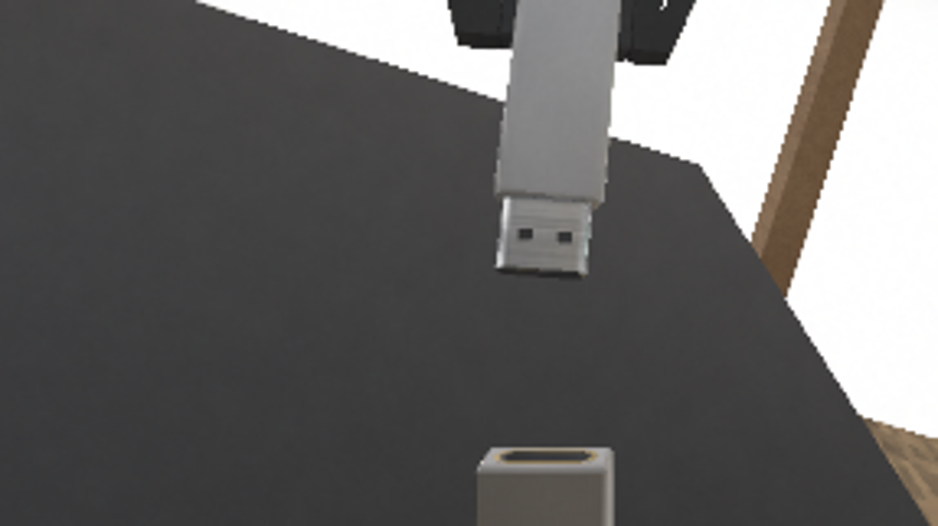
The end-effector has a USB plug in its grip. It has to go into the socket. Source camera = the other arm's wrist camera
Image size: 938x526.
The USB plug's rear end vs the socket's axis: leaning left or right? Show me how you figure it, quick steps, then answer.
Leading end at (540, 274)
20 mm back along its center line: (561, 73)
If it were straight, that would be at (542, 58)
The difference has a component of 19.6 px right
At about 10.48 px/mm, that's 19.6 / 10.48 = 1.9 mm
Its rear end leans asin(1.9 / 20) = 5° that way, so its leading end points left
=> Right
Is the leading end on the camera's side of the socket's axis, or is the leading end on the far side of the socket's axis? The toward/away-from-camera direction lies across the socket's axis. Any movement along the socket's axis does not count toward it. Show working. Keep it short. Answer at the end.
Leading end at (540, 274), socket at (546, 456)
Gap along the axis ≈ 17.5 mm
Pushed straight in, it lands at (538, 468)
Its miss has a component of 11.4 px towards the camera
Scale that way ≈ 3.43 px/mm
Offset = 11.4 / 3.43 = 3.3 mm
=> Camera's side
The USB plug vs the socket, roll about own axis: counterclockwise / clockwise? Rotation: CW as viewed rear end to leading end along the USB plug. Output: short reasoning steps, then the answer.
Across its leading end, its midline runs from (495, 271) to (584, 277)
Matched to the socket, that would run from (496, 273) to (584, 276)
So it's rolled about 11° counterclockwise
=> Counterclockwise
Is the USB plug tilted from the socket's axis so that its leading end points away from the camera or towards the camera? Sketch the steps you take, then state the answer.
If it were straight, the USB plug would be seen about 80° from end-on
It's seen about 103° from end-on
Its rear end leans 103 - 80 = 23° away from the camera, so its leading end points towards the camera
=> Towards
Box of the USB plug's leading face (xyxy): [495, 269, 585, 280]
